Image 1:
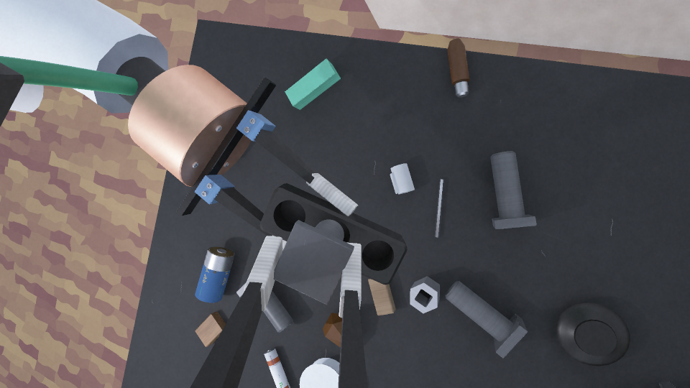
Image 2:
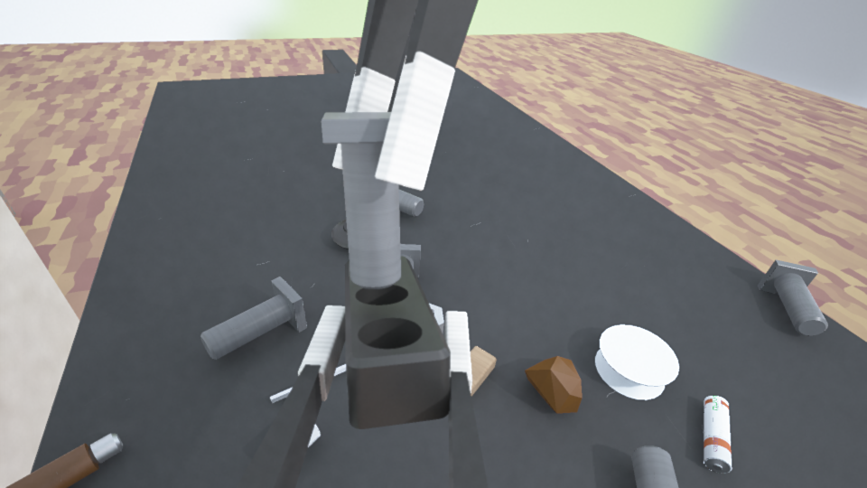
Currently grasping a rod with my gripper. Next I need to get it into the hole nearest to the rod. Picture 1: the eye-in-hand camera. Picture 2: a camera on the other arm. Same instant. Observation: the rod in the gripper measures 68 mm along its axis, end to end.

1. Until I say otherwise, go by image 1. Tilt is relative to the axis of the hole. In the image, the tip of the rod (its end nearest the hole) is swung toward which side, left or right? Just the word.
right
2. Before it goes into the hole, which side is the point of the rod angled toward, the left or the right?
It's angled toward the right.
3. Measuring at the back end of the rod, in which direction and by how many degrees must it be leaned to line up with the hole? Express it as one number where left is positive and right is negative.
-4.0°
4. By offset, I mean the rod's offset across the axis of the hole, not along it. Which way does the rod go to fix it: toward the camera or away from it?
Away from the camera, 3.3 mm.
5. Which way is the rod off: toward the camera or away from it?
Toward the camera, 3.3 mm.
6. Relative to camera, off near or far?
Near
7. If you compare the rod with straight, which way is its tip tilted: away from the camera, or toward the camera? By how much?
Away from the camera, 1.8 degrees
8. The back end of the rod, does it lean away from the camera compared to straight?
No
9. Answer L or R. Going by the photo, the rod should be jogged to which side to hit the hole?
R
